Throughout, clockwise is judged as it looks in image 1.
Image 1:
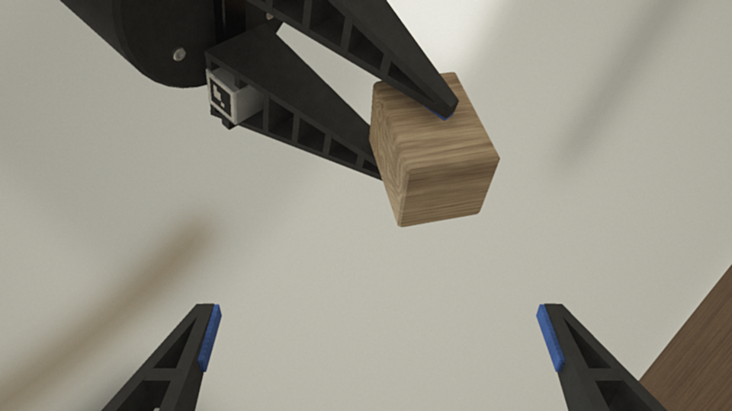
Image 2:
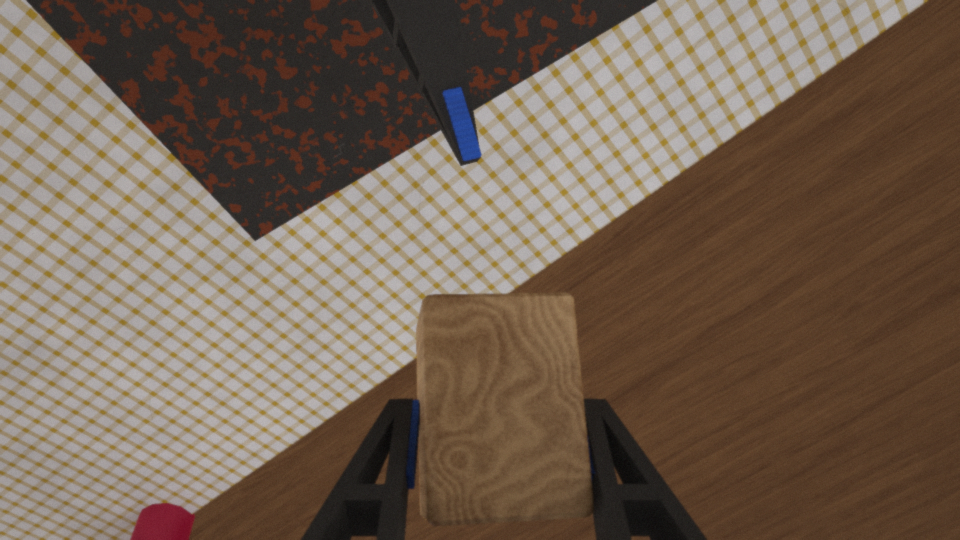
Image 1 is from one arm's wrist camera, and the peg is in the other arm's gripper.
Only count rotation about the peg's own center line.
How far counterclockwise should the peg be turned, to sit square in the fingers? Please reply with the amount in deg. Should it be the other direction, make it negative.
-7
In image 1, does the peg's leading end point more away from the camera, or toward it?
toward
